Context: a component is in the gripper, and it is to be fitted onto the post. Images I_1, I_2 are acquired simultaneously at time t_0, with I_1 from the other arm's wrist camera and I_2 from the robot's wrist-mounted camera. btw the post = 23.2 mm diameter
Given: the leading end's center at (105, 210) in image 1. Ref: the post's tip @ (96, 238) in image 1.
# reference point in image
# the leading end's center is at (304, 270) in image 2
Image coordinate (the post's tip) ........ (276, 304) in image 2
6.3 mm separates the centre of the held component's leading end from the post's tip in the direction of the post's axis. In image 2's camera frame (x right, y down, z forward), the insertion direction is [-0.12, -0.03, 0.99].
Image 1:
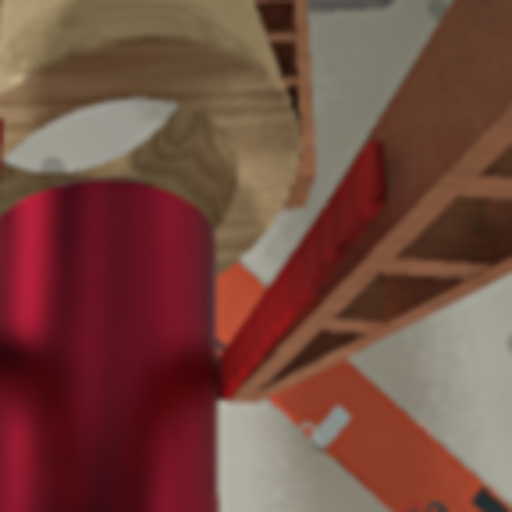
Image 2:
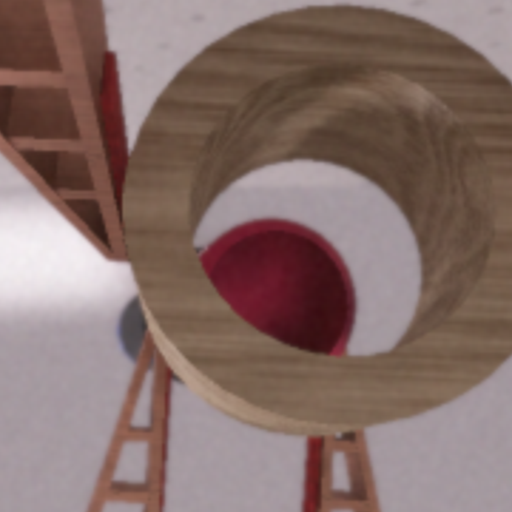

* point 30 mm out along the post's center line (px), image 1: (104, 6)
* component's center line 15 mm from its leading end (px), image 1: (84, 114)
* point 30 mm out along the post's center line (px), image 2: (368, 285)
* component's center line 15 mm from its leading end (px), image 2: (328, 228)
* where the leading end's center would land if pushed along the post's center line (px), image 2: (289, 275)
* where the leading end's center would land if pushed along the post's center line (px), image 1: (103, 261)
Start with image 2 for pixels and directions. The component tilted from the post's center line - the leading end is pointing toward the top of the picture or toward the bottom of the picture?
down
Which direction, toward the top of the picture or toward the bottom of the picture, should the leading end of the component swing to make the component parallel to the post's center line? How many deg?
up, 12 degrees
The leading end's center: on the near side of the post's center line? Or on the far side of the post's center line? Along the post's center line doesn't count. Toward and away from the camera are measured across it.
far side
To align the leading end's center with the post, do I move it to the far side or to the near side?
near side
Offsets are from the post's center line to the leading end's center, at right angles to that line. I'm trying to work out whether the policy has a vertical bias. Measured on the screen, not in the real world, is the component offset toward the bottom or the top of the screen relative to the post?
Top
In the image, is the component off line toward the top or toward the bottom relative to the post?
Toward the top
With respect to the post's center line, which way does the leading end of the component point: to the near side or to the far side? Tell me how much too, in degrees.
far side, 5 degrees
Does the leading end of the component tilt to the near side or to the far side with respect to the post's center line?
far side
